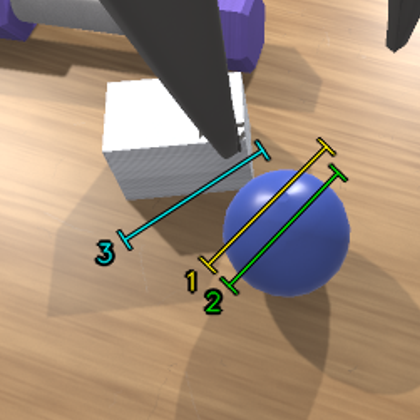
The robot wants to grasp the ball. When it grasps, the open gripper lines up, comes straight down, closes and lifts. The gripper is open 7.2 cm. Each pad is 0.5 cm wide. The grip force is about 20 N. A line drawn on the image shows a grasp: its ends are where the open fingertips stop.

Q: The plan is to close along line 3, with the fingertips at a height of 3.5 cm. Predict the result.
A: The fingers miss it, and close on air.
